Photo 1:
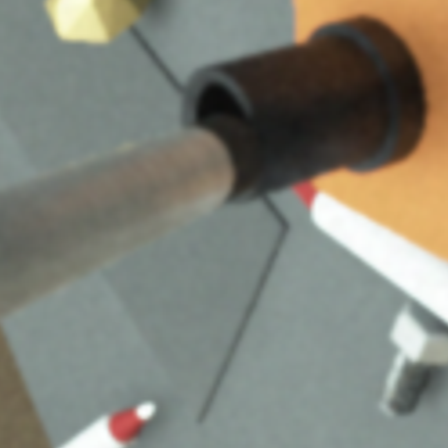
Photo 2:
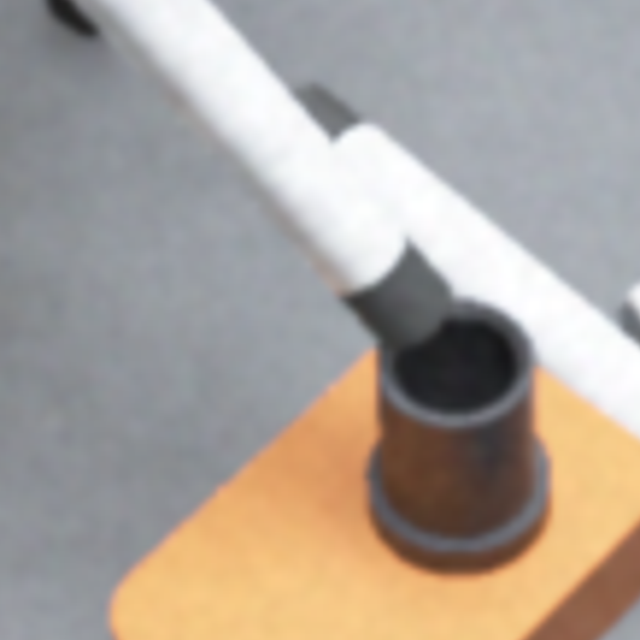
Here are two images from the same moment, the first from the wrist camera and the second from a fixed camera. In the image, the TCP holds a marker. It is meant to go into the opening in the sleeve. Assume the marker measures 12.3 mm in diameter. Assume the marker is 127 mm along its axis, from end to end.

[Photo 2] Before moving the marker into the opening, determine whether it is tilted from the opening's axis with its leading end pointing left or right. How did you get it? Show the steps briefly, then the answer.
Leading end at [419, 318]
50 mm back along its center line: [197, 66]
If it were straight, that would be at [409, 66]
The difference has a component of 215.1 px left
At about 7.97 px/mm, that's 215.1 / 7.97 = 27.0 mm
Its tail end leans asin(27.0 / 50) = 33° that way, so its leading end points right
Answer: right
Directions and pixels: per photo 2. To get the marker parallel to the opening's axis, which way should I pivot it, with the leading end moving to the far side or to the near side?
far side
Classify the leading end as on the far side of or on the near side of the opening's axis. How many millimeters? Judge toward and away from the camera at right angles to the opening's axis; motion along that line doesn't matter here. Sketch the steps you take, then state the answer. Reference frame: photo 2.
Photo 2: leading end at [419, 318], opening at [455, 358]
Photo 1: leading end at [226, 156], opening at [218, 136]
Let g be the gap along the axis, d the offset away from photo 2's camera, and s the offset to the right in photo 2
s ≈ -4.7 mm
In photo 2 it looks 5.4 mm out along the axis: 0.61 g + 0.79 d + 0.01 s = 5.4
In photo 1 it looks -0.3 mm out along the axis: 0.86 g - 0.14 d + 0.5 s = -0.3
Solving: g = 3.1 mm, d = 4.5 mm
Answer: far side, 4.5 mm
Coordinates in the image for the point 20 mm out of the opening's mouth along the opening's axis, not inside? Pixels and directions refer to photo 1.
[103, 170]
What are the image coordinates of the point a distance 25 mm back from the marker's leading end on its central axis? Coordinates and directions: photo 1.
[150, 188]
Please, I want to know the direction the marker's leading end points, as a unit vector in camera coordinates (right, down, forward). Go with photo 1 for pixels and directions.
[0.52, -0.20, 0.83]
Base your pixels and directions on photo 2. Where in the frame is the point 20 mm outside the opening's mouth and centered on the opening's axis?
[453, 262]
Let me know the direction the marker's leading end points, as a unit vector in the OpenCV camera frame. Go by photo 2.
[0.56, 0.67, 0.48]
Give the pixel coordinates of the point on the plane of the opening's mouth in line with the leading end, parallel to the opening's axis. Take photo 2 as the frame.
[419, 332]
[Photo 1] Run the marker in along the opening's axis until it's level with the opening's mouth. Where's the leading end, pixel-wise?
[243, 150]
